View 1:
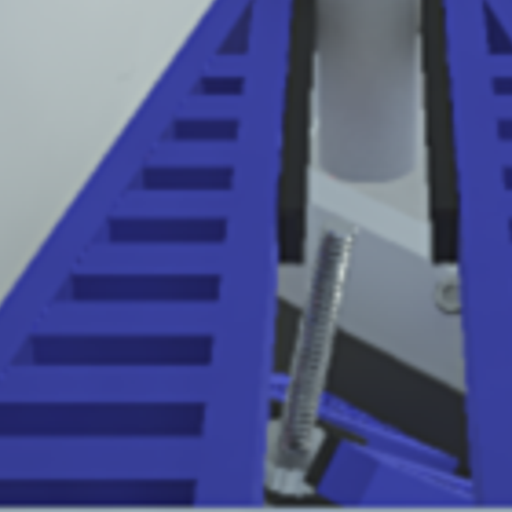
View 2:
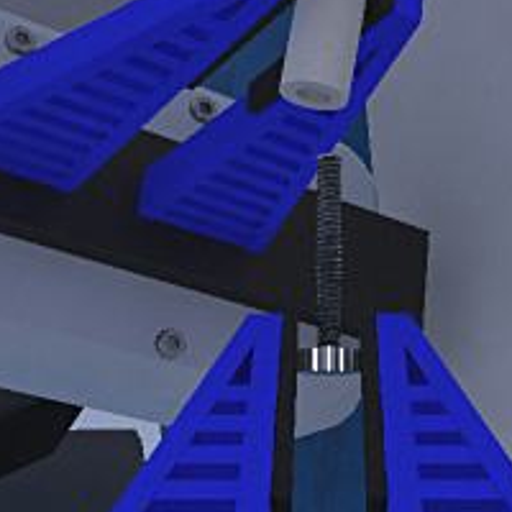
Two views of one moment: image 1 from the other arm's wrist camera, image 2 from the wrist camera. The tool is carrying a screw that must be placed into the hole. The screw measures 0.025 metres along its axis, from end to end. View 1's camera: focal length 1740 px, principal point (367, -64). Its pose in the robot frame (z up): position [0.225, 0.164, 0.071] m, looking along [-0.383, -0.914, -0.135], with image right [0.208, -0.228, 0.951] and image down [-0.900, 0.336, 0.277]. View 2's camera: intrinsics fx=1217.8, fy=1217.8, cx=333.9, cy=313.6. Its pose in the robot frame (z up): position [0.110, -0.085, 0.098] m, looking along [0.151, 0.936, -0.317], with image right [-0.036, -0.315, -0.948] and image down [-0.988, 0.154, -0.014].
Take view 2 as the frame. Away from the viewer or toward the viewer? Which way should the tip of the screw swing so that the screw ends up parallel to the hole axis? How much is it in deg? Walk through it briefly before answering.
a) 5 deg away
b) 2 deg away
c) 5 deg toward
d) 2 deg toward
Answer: If it were straight, the screw would be seen about 70° from end-on
It's seen about 75° from end-on
Its tail end leans 75 - 70 = 5° away from the viewer, so its tip points toward the viewer
Final answer: a
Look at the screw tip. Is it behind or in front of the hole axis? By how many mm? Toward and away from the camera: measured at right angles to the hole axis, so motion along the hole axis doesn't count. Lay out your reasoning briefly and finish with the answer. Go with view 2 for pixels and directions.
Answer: View 2: tip at (329, 156), hole at (313, 95)
View 1: tip at (339, 225), hole at (367, 159)
Let g be the gap along the axis, d the offset away from view 2's camera, and s the offset to the right in view 2
s ≈ 3.0 mm
In view 2 it looks 6.3 mm out along the axis: 0.93 g + 0.38 d = 6.3
In view 1 it looks -2.4 mm across the axis (right is positive): -0.46 d - 0.89 s = -2.4
Solving: g = 7.0 mm, d = -0.6 mm
Final answer: 0.6 mm in front
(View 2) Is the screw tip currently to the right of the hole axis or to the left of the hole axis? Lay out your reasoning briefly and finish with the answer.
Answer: Tip at (329, 156), hole at (313, 95)
Gap along the axis ≈ 7.1 mm
Pushed straight in, it lands at (339, 98)
Its miss has a component of 26.0 px to the right
Scale that way ≈ 8.7 px/mm
Offset = 26.0 / 8.7 = 3.0 mm
Final answer: Right
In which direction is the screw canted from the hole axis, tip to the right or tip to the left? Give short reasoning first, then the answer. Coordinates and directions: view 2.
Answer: Tip at (329, 156)
20 mm back along its center line: (328, 331)
If it were straight, that would be at (298, 326)
The difference has a component of 31.2 px to the right
At about 9.04 px/mm, that's 31.2 / 9.04 = 3.5 mm
Its tail end leans asin(3.5 / 20) = 10° that way, so its tip points to the left
Final answer: Left
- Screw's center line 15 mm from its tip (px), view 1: (307, 376)
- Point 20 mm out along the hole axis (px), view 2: (282, 261)
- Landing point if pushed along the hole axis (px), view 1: (338, 148)
